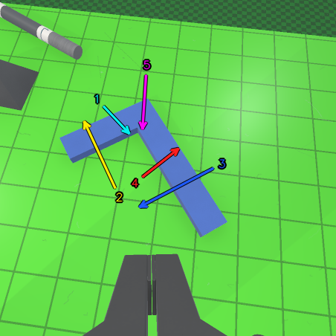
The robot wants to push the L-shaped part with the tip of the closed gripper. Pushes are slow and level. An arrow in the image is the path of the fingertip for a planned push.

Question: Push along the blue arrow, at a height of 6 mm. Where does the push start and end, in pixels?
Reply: From (212, 168) to (140, 206)

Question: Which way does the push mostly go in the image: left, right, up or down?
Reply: left

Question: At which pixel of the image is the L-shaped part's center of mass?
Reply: (147, 153)

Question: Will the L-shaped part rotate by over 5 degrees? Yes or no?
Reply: Yes
